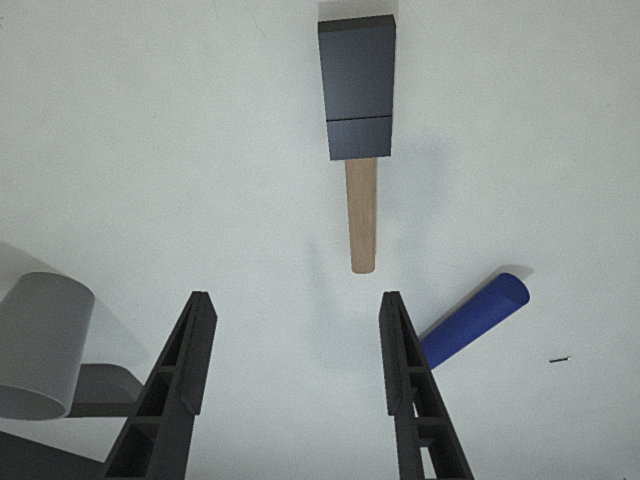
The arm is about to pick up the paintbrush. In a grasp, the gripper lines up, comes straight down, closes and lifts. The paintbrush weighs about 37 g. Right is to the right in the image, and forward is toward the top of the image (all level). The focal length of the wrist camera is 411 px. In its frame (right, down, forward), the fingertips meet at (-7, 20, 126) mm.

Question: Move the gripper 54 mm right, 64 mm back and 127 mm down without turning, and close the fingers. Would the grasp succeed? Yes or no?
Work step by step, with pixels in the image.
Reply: Open fingertips: (355, 180) and (437, 180)
Their height above the table: 6 mm
Way in: a finger hits the paintbrush at (353, 178).
Answer: No

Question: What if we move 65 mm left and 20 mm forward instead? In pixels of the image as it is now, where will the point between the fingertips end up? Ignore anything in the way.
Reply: (53, 264)

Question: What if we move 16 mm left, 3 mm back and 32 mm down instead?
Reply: (256, 232)
